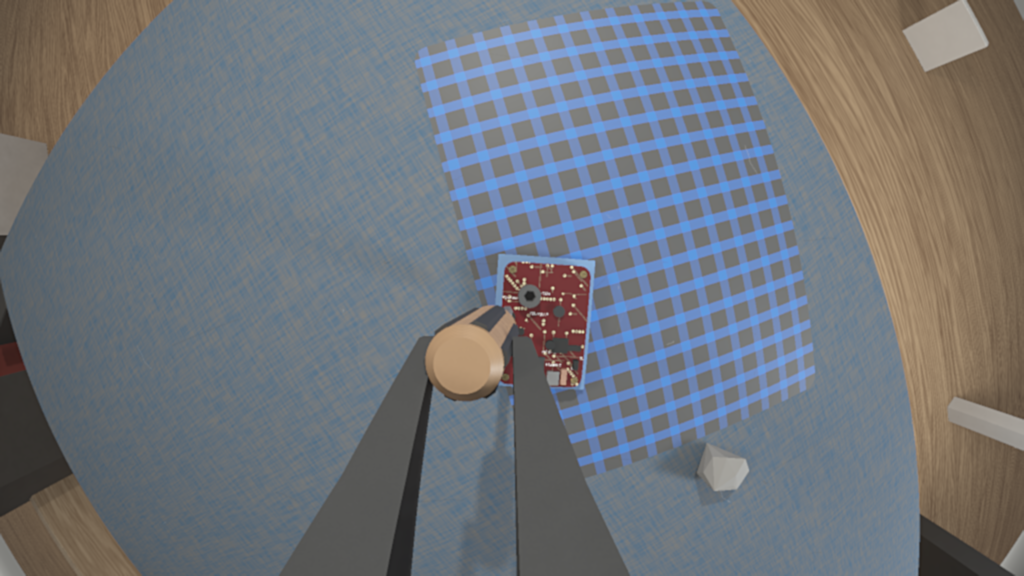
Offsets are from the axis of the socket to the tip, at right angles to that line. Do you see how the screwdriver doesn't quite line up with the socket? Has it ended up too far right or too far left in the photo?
It's ended up too far left.
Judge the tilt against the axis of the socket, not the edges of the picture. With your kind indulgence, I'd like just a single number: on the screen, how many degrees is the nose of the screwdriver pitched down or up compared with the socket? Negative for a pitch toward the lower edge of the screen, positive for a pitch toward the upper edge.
-2°
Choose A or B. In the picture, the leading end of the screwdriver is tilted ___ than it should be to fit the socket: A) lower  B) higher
A
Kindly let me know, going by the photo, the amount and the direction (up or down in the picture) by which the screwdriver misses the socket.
Down, 8.9 mm
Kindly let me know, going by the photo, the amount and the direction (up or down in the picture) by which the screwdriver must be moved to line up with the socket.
Up, 8.9 mm
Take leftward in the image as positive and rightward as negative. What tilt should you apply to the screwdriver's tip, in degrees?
5°
